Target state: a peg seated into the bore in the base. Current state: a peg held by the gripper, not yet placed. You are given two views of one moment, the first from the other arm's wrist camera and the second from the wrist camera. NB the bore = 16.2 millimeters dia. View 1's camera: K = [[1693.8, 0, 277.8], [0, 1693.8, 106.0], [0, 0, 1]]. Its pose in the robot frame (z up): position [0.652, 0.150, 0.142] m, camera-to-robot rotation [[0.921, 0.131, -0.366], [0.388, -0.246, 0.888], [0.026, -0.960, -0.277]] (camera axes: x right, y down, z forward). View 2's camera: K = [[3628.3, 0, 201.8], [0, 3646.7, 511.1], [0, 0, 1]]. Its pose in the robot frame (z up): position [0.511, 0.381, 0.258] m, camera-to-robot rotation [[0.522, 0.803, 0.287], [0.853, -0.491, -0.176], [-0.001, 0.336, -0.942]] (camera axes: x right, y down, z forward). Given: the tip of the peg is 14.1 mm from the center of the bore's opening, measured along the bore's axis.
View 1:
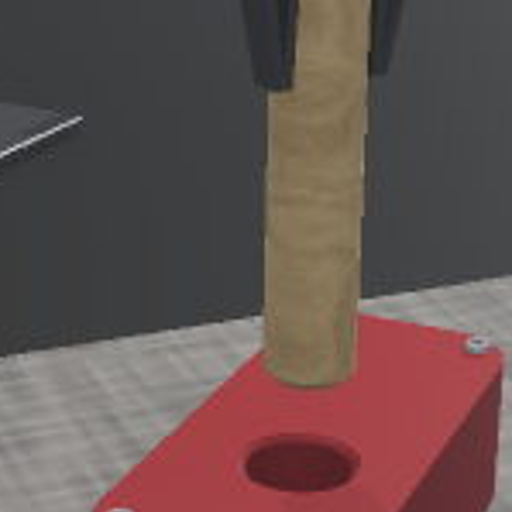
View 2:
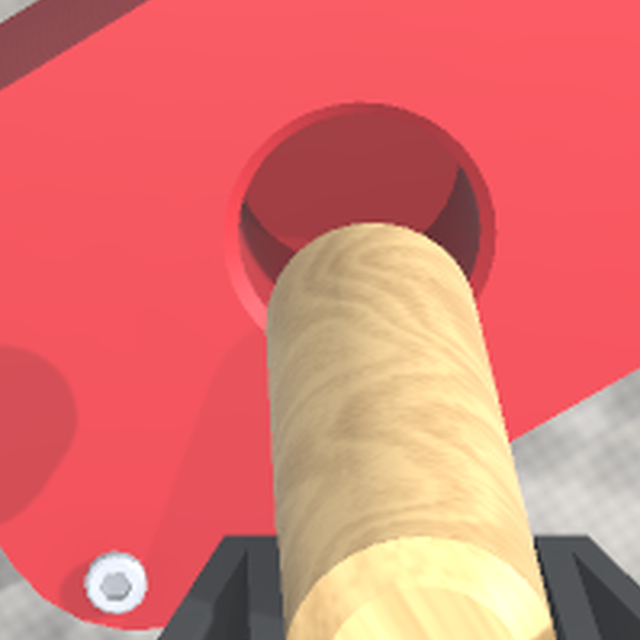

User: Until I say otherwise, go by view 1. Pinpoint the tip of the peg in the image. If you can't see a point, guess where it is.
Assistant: (308, 375)

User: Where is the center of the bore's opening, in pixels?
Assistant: (299, 461)

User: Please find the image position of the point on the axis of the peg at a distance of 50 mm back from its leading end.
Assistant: (319, 33)

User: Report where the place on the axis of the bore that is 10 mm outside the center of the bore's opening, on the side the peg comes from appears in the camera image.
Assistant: (301, 398)

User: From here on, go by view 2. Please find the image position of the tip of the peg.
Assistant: (370, 317)

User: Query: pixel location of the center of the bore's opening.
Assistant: (359, 236)

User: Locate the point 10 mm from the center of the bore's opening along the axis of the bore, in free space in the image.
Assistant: (366, 278)

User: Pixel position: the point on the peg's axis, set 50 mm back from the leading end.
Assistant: (411, 605)

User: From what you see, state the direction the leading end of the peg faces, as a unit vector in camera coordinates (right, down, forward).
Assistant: [0.00, -0.34, 0.94]

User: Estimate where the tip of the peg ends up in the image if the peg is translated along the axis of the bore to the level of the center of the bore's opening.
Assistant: (361, 256)

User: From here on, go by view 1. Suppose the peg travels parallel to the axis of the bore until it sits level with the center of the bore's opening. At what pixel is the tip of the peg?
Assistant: (305, 465)

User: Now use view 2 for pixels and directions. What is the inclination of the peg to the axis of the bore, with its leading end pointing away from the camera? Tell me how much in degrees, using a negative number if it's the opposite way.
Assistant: 0

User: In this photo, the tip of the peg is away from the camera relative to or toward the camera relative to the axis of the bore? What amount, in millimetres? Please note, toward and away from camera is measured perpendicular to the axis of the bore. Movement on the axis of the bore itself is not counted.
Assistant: away, 1.4 mm

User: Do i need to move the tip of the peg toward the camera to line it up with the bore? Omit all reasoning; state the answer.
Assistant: yes

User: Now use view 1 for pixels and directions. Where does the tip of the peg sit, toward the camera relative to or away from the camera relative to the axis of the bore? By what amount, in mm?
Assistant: toward, 1.0 mm

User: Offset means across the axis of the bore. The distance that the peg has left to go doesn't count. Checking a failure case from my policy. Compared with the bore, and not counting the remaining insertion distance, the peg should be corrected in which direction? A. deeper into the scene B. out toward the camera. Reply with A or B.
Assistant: A
